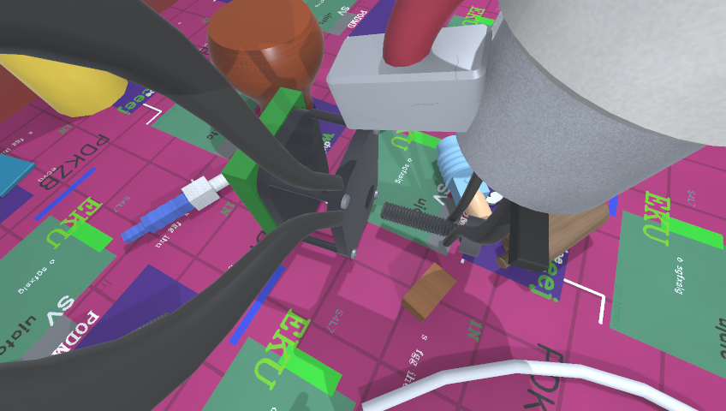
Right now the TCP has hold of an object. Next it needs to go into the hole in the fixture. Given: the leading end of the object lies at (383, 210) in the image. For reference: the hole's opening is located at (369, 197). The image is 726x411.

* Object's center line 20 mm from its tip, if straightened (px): (413, 218)
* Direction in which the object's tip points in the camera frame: [-0.91, -0.26, 0.33]
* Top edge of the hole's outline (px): (372, 187)
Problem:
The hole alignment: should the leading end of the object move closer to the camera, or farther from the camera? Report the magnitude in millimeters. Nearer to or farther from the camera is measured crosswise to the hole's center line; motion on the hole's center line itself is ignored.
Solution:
Hard to tell from this view: probably between 16.0 mm closer and 1.0 mm closer. A closer look or another angle would help.
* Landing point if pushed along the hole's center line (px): (369, 206)
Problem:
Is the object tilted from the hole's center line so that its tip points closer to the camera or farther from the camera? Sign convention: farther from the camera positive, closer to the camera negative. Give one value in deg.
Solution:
9
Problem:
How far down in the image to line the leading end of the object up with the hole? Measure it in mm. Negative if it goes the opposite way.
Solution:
-5.5
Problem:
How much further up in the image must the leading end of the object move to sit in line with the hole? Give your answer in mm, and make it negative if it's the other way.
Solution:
5.5
